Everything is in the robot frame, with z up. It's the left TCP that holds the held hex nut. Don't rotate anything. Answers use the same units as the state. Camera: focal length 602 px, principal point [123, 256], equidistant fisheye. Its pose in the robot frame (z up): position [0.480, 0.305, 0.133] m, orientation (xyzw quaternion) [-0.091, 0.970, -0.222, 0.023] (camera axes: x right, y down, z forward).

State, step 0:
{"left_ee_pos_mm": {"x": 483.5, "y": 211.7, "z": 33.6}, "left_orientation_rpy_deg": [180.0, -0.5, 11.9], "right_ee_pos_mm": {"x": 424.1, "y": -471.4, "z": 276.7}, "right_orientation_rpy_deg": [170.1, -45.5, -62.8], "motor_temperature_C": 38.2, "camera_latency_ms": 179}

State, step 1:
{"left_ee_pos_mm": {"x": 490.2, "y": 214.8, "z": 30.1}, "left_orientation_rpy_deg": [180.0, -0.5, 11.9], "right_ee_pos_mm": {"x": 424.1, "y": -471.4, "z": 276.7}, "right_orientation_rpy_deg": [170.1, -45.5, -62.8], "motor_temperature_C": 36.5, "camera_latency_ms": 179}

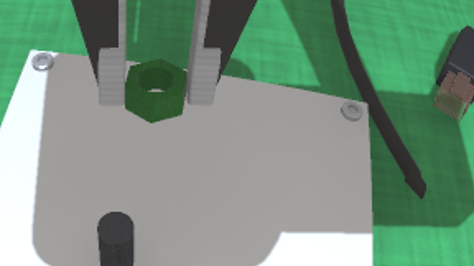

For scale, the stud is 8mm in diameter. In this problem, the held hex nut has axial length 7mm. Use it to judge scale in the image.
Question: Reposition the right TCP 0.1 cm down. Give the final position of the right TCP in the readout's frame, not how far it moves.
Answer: {"x": 424.1, "y": -471.4, "z": 275.7}
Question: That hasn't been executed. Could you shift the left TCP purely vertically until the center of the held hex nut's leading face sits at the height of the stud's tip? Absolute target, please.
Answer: {"x": 490.2, "y": 214.8, "z": 24.6}
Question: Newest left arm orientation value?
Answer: [180.0, -0.5, 11.9]
